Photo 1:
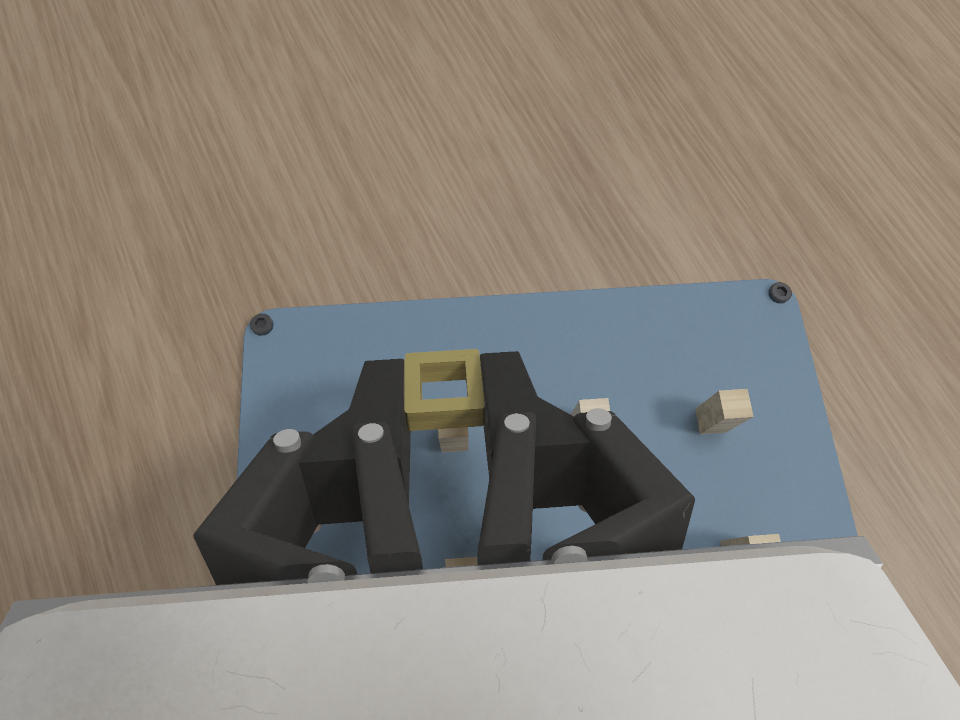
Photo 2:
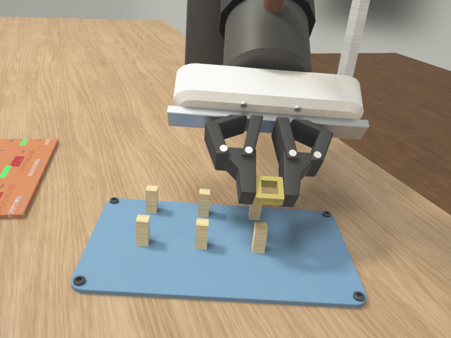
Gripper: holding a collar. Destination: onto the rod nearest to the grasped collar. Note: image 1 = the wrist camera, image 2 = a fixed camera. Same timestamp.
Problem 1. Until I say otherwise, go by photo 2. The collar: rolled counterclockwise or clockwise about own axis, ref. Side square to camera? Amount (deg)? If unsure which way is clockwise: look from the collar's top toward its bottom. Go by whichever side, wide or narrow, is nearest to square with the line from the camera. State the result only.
Counterclockwise, 13 degrees

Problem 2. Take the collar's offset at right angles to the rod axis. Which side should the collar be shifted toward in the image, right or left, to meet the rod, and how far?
Left, 1.2 mm

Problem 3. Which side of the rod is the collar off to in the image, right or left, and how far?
Right, 1.2 mm

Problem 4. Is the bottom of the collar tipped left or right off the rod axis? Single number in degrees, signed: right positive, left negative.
-3

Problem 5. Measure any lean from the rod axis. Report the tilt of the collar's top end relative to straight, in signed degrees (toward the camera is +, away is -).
+22°

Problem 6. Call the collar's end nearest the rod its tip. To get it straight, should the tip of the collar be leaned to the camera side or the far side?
Lean it 22° to the camera side.
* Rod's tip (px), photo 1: (452, 422)
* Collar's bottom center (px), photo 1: (444, 398)
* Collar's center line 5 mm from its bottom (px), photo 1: (443, 384)
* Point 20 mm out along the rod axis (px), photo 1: (450, 402)
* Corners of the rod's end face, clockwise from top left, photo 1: (437, 409), (466, 407), (468, 436), (438, 438)
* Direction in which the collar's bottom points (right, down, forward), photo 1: [0.01, 0.65, 0.76]
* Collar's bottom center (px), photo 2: (267, 193)
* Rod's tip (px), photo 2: (261, 225)
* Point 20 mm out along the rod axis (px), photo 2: (265, 198)
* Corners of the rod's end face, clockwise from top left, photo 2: (254, 221), (266, 222), (267, 229), (255, 228)
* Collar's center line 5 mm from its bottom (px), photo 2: (269, 188)
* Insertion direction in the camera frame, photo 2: [-0.08, 0.88, 0.46]
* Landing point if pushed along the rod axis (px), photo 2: (263, 225)
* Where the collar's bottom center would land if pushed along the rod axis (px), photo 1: (448, 423)
